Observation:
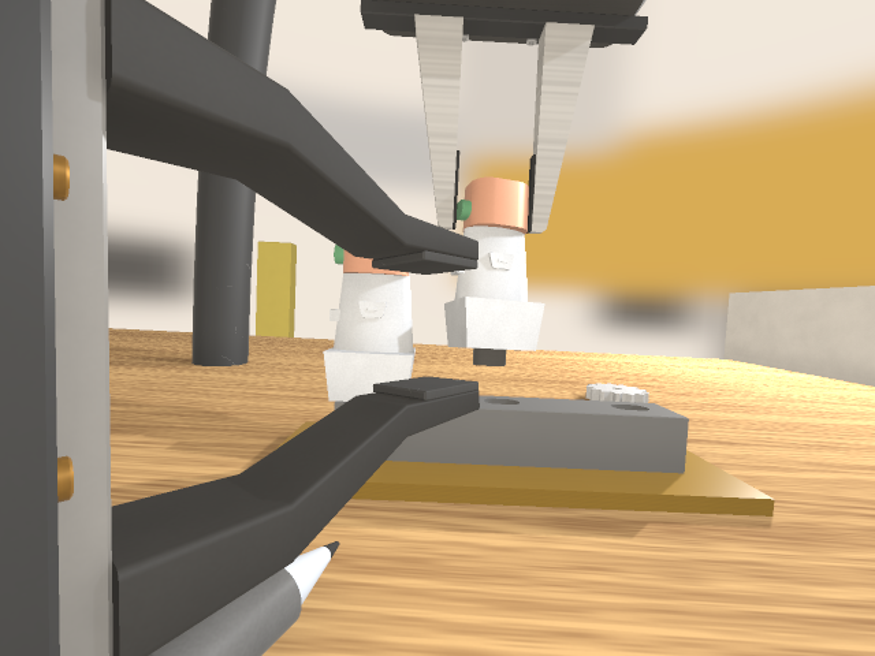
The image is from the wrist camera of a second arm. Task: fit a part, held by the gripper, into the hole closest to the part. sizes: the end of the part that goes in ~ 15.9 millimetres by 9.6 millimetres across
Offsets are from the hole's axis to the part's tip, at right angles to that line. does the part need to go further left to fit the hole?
no

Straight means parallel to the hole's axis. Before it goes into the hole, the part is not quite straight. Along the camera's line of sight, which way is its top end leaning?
Away from the camera

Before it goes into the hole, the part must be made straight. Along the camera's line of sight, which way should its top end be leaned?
Toward the camera
